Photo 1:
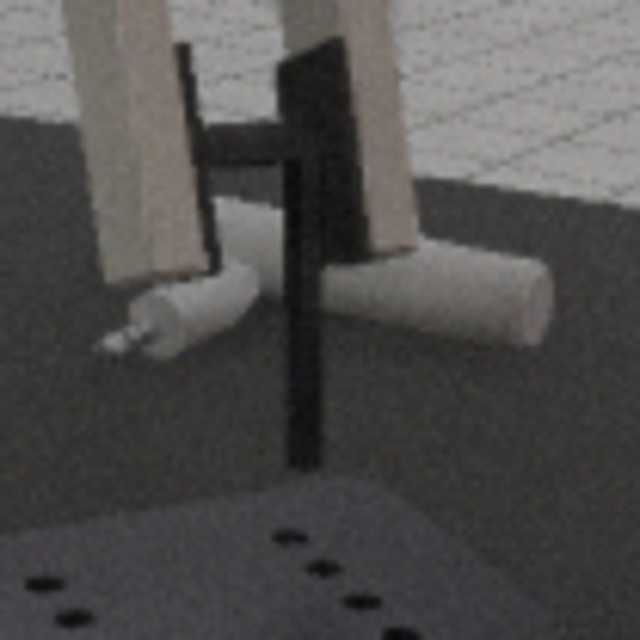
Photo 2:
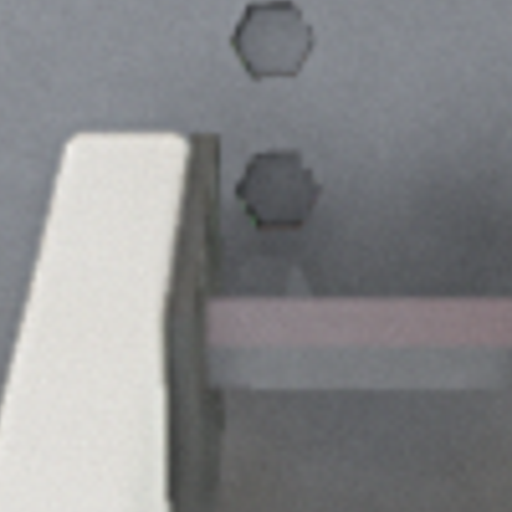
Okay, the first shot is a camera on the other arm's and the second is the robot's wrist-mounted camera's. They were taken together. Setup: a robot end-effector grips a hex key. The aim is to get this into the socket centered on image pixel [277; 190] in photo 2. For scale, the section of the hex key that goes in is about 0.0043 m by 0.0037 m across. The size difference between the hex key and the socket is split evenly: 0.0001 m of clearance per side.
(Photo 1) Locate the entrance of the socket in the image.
(323, 567)

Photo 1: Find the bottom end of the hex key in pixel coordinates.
(305, 466)

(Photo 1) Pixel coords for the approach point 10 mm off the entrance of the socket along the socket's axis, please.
(325, 481)

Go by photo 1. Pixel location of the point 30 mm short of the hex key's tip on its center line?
(303, 180)

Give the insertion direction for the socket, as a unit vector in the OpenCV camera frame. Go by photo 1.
[-0.06, 0.86, 0.51]

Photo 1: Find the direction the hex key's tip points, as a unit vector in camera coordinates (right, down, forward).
[-0.04, 0.86, 0.51]

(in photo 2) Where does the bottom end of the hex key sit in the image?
(271, 290)

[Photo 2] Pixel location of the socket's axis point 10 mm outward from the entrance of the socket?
(271, 194)

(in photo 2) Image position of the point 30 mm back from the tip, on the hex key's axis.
(261, 334)

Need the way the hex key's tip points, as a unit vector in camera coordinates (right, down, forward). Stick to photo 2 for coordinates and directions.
[-0.03, -0.01, 1.00]

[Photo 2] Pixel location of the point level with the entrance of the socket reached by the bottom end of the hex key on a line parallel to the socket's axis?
(277, 281)

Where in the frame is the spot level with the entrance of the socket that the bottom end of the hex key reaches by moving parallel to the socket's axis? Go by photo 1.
(304, 548)

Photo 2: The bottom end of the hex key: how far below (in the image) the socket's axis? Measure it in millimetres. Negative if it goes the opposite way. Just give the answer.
5.1

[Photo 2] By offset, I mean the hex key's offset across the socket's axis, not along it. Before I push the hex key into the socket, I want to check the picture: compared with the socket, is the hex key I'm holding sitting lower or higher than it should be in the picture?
lower

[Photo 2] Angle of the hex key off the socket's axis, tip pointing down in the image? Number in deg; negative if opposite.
-1

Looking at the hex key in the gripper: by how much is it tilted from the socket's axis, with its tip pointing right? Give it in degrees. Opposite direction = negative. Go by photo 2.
-1
